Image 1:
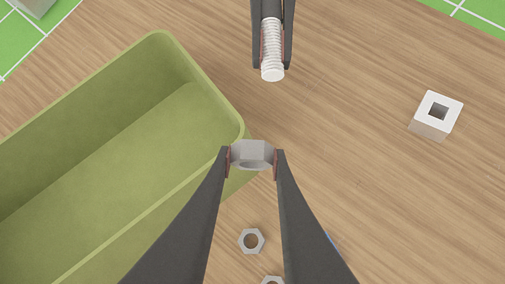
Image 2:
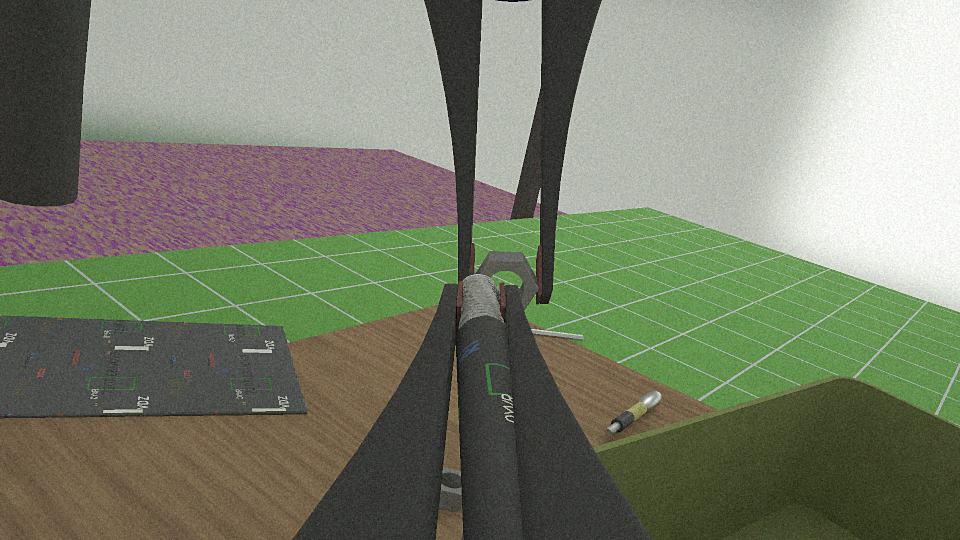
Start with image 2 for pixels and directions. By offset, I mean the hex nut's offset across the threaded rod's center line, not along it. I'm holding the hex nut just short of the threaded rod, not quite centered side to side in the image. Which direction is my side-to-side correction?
Leftward.

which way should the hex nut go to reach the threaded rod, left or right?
left

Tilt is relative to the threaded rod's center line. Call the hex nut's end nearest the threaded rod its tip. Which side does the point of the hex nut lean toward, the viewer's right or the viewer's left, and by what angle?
The viewer's left, 4°

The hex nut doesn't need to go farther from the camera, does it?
No, it doesn't.

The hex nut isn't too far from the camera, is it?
Yes, it is.
